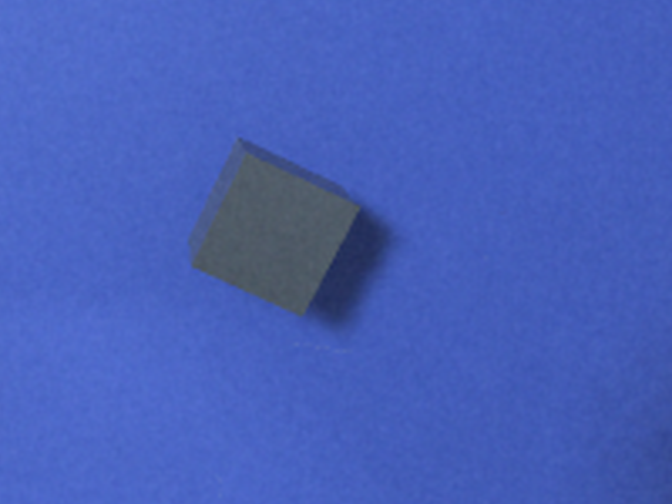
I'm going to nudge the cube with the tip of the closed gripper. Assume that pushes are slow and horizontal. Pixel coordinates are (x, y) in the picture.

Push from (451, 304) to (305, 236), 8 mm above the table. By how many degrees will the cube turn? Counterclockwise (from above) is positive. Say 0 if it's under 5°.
0
